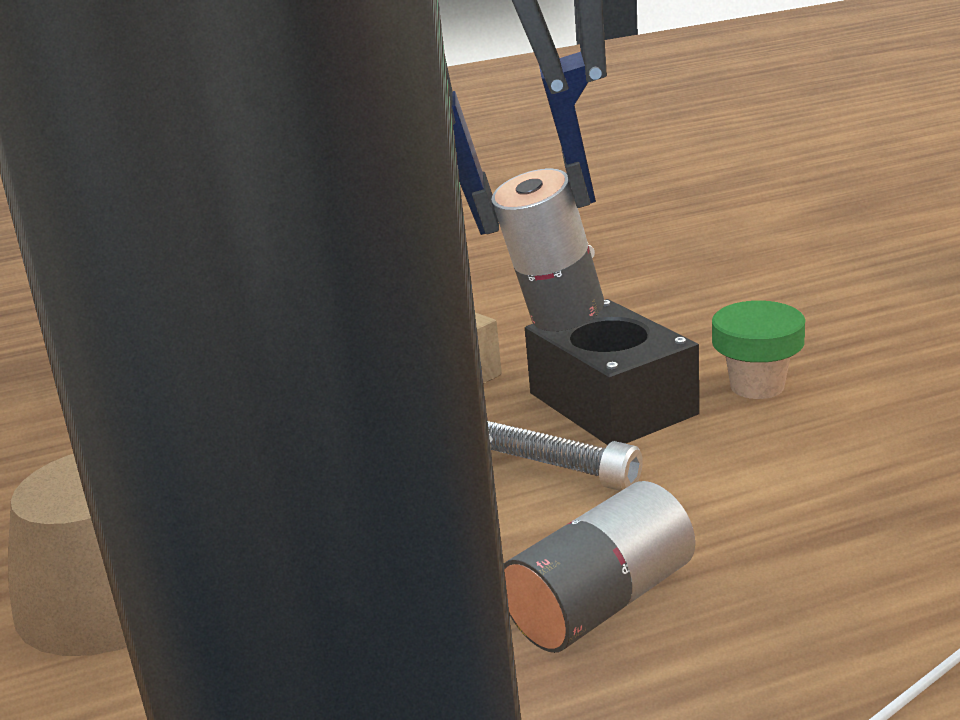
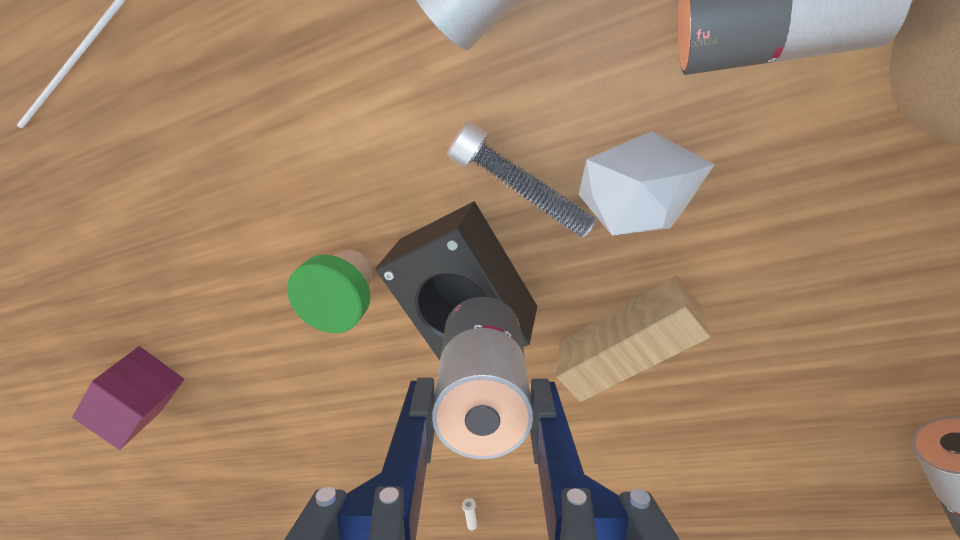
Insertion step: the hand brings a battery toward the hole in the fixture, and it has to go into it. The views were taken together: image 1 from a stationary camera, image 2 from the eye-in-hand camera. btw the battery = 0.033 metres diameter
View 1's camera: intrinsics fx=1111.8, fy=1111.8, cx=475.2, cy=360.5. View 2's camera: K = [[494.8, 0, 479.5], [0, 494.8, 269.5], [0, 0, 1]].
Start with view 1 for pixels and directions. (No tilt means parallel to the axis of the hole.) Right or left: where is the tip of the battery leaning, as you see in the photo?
right
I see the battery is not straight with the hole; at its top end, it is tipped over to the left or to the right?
It is tipped to the left.
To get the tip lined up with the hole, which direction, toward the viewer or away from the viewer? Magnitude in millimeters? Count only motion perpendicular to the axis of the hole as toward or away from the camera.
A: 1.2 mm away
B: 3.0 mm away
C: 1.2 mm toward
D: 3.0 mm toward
C
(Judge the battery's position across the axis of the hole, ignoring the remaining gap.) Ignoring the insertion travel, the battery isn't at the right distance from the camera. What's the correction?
Bring it closer to the camera.
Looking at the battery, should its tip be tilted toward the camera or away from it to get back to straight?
toward
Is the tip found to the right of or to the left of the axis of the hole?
Left
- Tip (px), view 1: x=567, y=309
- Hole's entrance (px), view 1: x=608, y=333
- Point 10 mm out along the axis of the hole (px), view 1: x=607, y=313
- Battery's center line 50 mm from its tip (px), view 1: x=536, y=211
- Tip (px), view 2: x=482, y=330
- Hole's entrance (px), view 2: x=452, y=307
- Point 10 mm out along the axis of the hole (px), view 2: x=446, y=319
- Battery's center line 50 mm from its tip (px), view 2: x=482, y=399
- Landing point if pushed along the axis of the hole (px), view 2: x=487, y=315
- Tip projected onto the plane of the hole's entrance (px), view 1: x=569, y=335
